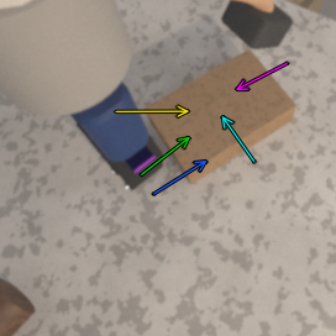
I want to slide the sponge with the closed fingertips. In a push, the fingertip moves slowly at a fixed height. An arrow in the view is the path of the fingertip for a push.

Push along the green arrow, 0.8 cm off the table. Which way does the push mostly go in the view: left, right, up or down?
right

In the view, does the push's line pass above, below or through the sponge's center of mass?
Through it

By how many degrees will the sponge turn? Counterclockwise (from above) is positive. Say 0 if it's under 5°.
0
